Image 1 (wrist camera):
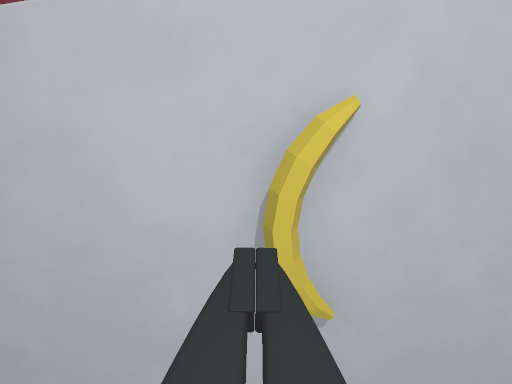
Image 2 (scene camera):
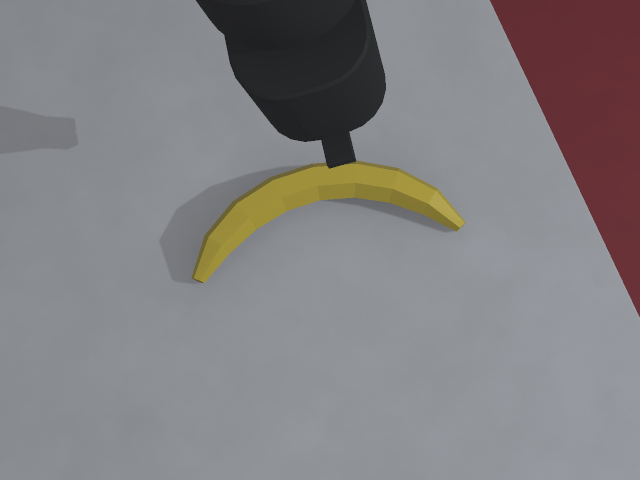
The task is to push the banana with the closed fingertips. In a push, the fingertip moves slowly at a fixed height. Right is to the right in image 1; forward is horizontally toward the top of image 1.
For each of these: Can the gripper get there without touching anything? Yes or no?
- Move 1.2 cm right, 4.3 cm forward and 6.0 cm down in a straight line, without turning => Yes
